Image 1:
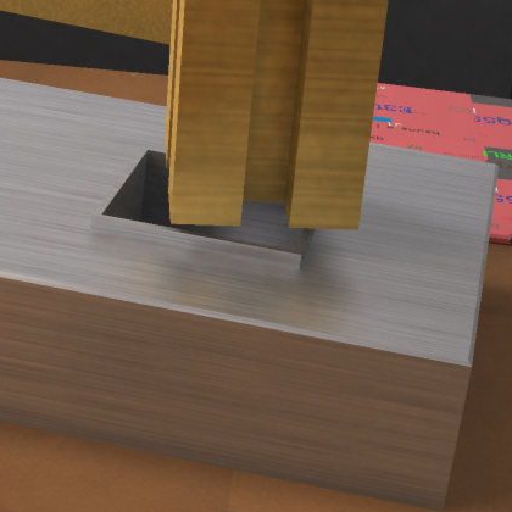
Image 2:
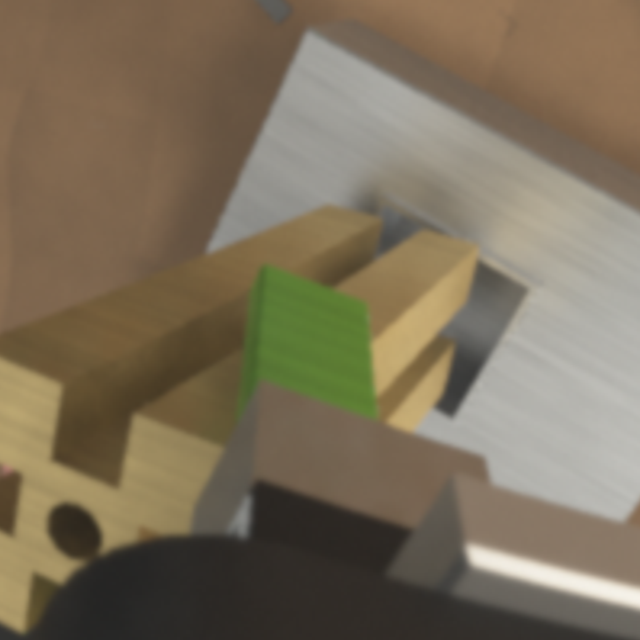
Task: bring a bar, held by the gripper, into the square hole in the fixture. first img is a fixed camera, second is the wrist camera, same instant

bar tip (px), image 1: (257, 182)
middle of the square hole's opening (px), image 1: (216, 197)
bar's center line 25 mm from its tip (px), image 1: (270, 43)
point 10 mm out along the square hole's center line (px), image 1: (223, 141)
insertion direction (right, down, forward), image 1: [-0.11, 0.90, 0.43]
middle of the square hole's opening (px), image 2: (419, 314)
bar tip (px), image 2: (385, 299)
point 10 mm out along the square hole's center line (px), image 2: (403, 331)
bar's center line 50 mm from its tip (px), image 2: (294, 370)
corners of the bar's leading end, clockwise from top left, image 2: (328, 203), (480, 244), (442, 393), (296, 348)
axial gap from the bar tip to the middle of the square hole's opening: 4.3 mm
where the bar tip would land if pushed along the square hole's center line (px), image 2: (393, 292)
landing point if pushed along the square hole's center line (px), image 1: (254, 206)
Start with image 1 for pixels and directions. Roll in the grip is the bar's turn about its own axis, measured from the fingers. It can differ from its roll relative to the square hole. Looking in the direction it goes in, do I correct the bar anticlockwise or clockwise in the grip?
clockwise
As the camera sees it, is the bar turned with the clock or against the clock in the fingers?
against
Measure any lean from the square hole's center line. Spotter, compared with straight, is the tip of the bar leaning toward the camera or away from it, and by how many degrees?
Away from the camera, 6°
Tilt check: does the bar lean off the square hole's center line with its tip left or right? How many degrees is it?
right, 2°
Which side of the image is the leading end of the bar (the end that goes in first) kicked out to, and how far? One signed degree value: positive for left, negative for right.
-2°
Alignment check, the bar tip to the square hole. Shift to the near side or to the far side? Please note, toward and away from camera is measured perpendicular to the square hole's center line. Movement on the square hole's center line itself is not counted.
far side
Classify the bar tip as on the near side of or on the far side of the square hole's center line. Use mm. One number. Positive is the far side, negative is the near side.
-2.0
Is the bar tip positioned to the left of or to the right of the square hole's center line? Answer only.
right
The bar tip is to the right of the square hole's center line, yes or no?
yes
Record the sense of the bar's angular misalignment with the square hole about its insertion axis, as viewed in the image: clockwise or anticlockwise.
anticlockwise
